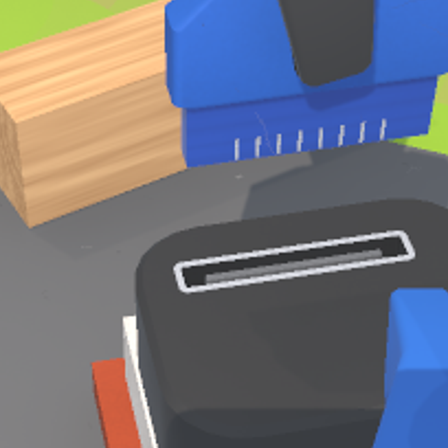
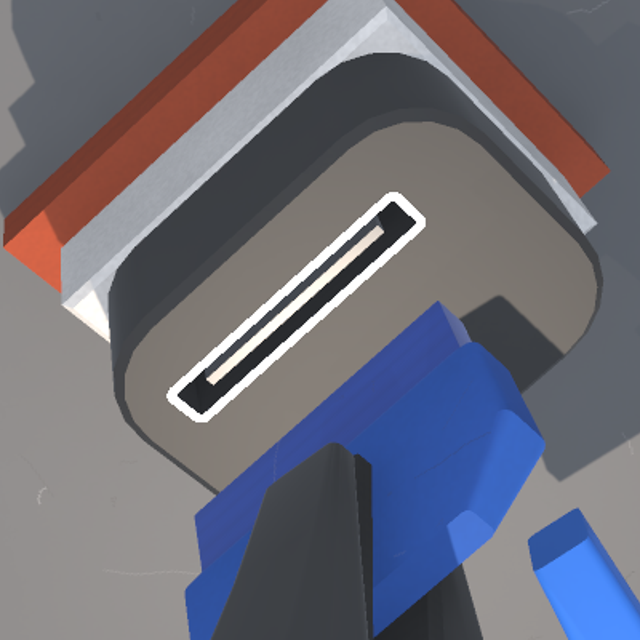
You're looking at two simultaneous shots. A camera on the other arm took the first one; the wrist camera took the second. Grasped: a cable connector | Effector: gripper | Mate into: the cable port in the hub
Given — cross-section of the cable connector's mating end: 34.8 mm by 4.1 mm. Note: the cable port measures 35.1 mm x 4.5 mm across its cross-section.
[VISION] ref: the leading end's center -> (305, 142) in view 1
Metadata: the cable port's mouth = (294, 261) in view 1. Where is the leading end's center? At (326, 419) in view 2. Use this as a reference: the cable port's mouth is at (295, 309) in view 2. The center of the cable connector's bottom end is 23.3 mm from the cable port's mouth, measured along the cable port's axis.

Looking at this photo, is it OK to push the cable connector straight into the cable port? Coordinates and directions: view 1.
Yes. It's lined up and straight, so guide it straight in.
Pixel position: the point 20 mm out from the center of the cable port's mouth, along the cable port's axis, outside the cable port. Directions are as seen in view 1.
(303, 161)
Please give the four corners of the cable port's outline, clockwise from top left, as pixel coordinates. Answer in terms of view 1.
(180, 267), (399, 235), (408, 254), (186, 288)
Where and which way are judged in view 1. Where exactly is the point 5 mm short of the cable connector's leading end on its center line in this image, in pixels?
(307, 114)
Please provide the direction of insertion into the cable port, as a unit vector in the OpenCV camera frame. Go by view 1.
[0.02, 0.66, 0.75]
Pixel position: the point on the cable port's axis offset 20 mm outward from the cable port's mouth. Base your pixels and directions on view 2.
(322, 402)
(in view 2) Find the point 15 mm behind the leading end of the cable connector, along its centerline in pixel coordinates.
(352, 506)
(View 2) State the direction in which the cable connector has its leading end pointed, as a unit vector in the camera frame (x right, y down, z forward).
[-0.21, -0.41, 0.89]
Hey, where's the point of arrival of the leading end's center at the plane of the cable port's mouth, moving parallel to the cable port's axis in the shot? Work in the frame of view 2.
(294, 308)
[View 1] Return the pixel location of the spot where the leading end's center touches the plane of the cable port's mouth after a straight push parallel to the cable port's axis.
(294, 260)
